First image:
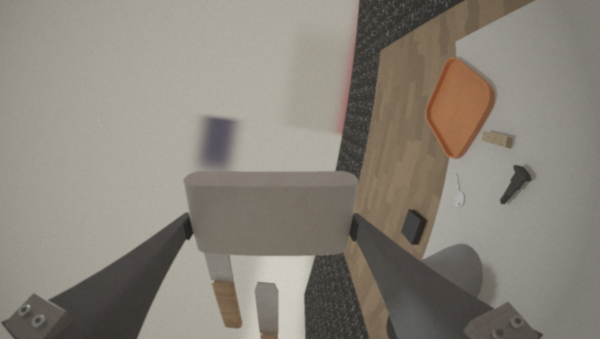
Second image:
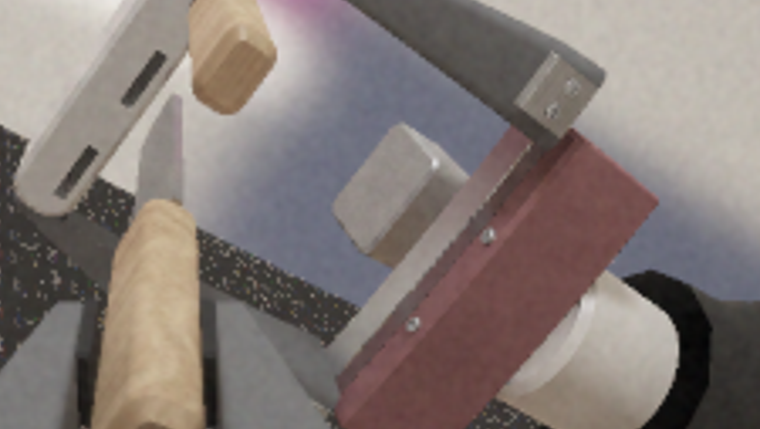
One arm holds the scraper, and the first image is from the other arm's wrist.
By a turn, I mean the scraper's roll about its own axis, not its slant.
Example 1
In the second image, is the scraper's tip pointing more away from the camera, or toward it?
Away
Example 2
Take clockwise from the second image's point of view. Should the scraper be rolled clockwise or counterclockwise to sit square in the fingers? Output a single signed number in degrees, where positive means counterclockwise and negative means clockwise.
30
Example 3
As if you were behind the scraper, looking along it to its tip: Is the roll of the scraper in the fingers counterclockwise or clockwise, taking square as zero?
Clockwise
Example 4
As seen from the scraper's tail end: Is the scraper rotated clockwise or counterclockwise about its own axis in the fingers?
Clockwise
